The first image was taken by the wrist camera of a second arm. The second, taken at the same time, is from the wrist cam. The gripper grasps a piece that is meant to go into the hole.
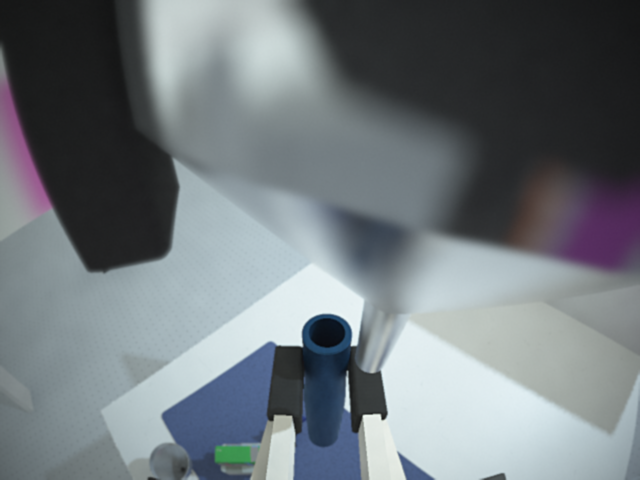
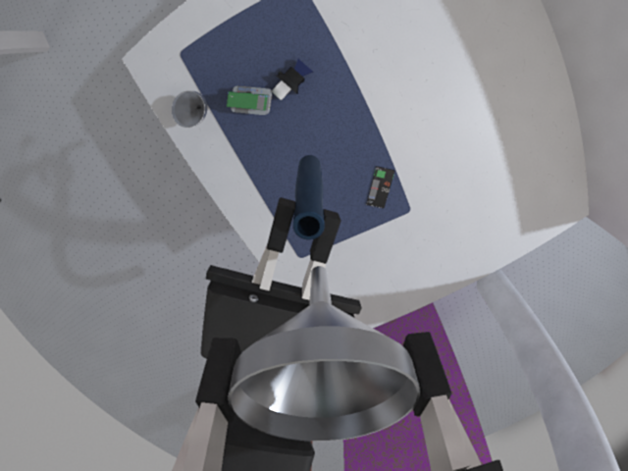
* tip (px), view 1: (370, 358)
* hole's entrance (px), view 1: (327, 332)
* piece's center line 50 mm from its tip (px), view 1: (428, 142)
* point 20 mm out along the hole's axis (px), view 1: (328, 284)
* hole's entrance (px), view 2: (308, 226)
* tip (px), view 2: (319, 272)
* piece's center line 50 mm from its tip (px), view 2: (322, 363)
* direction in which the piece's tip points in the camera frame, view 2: [-0.01, -0.51, 0.86]
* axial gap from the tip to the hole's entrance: 12 mm
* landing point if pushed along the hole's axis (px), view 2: (318, 258)
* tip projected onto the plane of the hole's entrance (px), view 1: (364, 380)

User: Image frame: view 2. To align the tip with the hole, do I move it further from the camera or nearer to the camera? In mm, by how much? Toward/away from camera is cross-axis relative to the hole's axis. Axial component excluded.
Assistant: nearer, 18 mm

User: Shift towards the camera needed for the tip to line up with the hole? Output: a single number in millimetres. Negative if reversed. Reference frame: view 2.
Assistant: +18

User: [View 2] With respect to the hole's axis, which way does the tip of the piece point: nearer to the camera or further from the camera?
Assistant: nearer
